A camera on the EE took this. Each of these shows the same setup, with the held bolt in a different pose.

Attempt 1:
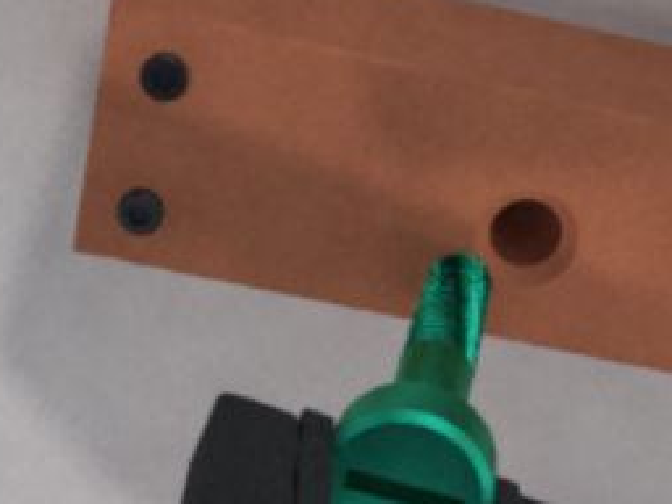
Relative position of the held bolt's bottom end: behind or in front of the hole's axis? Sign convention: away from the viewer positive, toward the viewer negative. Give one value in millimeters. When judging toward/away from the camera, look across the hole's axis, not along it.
2.5

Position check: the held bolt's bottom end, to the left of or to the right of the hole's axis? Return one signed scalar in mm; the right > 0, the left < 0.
-6.7

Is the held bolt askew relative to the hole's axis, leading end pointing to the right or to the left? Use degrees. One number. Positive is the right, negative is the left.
8

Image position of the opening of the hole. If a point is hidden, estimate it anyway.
(527, 239)

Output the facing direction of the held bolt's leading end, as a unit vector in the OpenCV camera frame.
[0.14, -0.33, 0.93]

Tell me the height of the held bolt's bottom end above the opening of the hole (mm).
0.6 mm

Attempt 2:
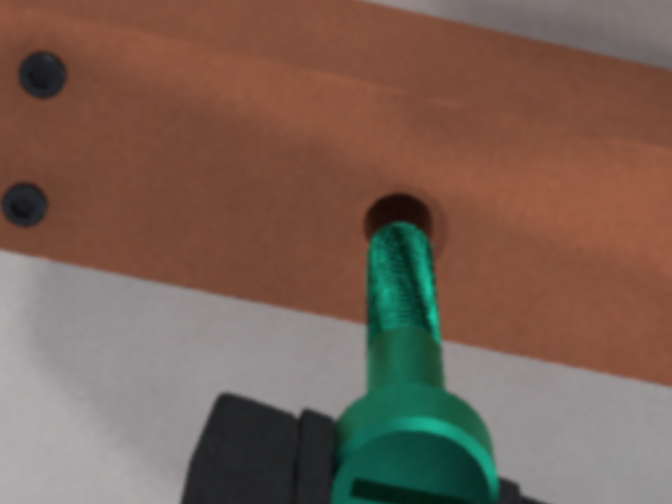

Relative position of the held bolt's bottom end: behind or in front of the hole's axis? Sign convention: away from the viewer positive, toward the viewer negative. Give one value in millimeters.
0.0

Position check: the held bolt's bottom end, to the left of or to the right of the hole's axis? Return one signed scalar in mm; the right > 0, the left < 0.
0.0

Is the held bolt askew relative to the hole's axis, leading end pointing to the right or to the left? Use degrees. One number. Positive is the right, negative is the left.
0

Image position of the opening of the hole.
(398, 231)

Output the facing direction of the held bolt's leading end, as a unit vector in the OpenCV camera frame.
[-0.01, -0.40, 0.91]

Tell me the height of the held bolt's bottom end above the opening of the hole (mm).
4.9 mm

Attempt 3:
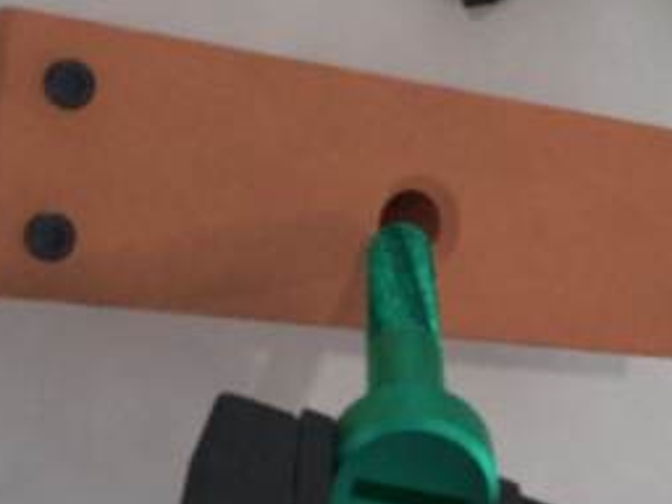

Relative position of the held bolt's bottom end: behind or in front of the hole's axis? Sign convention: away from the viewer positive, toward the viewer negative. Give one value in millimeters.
-3.4

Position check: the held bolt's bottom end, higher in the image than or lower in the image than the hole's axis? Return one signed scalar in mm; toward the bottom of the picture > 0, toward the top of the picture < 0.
2.7

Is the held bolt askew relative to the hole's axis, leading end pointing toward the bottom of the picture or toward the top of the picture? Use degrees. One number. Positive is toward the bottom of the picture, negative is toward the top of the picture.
-22

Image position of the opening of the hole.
(416, 225)

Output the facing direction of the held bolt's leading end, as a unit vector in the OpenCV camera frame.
[-0.01, -0.40, 0.91]

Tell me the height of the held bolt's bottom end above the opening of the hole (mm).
4.1 mm

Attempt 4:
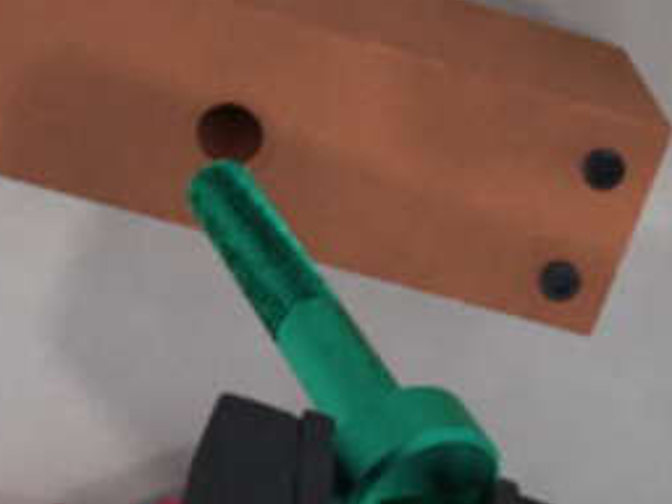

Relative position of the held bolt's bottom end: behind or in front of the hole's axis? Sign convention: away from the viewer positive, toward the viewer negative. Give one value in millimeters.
-2.1

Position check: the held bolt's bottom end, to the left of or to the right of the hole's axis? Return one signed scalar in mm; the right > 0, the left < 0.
0.3

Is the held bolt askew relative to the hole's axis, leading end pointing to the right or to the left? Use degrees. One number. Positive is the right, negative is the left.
-27

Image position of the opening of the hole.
(228, 139)

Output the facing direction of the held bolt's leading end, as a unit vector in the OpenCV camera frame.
[-0.42, -0.55, 0.72]

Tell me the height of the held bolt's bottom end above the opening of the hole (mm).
18.5 mm

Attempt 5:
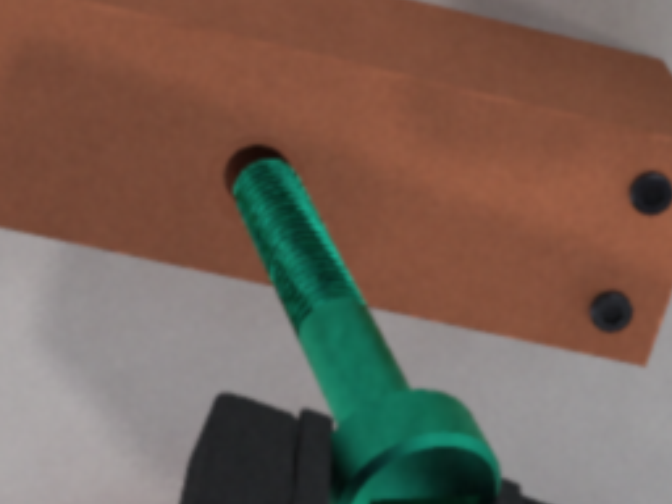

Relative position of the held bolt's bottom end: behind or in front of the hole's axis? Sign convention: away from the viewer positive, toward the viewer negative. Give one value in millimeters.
-3.6

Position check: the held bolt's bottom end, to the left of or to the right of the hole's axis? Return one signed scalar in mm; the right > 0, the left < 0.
0.8

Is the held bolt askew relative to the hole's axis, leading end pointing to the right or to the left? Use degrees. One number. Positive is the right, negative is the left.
-20

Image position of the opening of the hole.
(257, 182)

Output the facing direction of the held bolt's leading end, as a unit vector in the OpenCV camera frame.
[-0.32, -0.56, 0.77]

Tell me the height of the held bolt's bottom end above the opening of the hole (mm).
10.0 mm

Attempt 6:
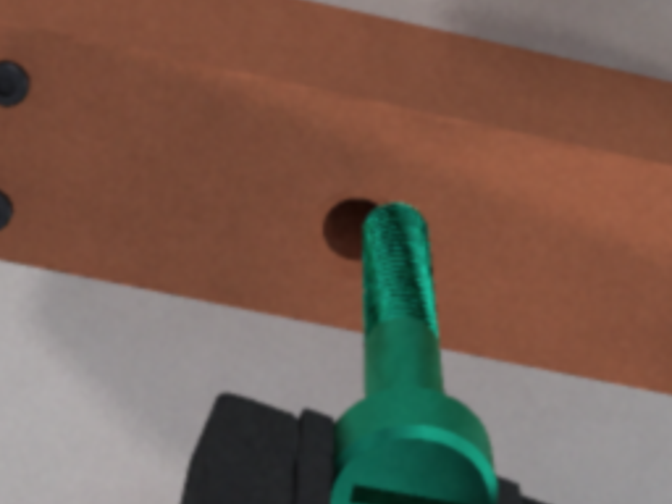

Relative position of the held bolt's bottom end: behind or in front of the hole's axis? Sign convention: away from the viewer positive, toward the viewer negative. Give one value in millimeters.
-3.7

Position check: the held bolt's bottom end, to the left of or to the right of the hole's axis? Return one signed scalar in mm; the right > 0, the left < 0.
3.5

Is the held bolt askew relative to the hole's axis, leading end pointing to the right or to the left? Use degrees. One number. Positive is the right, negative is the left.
0

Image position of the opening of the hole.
(356, 235)

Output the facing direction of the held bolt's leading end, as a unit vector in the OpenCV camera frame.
[-0.01, -0.46, 0.89]

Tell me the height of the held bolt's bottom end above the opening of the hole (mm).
7.7 mm

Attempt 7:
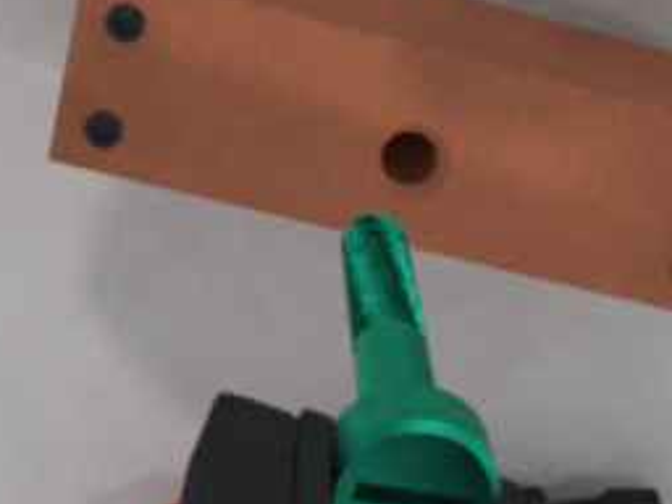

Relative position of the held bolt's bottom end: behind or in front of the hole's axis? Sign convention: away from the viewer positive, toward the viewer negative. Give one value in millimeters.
-5.9

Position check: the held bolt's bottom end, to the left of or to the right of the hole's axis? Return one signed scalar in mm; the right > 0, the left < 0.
-4.3

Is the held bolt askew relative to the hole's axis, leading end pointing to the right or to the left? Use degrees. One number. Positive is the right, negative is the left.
-2

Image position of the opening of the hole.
(409, 162)

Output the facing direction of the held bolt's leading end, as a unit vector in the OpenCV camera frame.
[-0.07, -0.43, 0.90]

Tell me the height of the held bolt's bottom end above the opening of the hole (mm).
35.0 mm

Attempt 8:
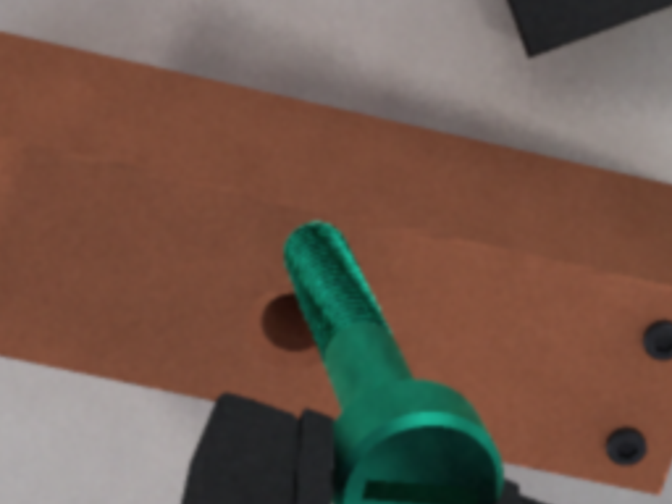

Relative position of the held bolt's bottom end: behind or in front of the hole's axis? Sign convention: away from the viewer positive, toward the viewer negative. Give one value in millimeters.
-13.5

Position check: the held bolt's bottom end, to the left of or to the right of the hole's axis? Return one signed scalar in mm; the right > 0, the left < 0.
0.8

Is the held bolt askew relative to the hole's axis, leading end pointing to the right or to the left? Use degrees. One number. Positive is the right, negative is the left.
-14

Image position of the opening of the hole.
(292, 329)

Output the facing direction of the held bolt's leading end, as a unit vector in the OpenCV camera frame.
[-0.21, -0.40, 0.89]

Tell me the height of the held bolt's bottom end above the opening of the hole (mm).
10.2 mm
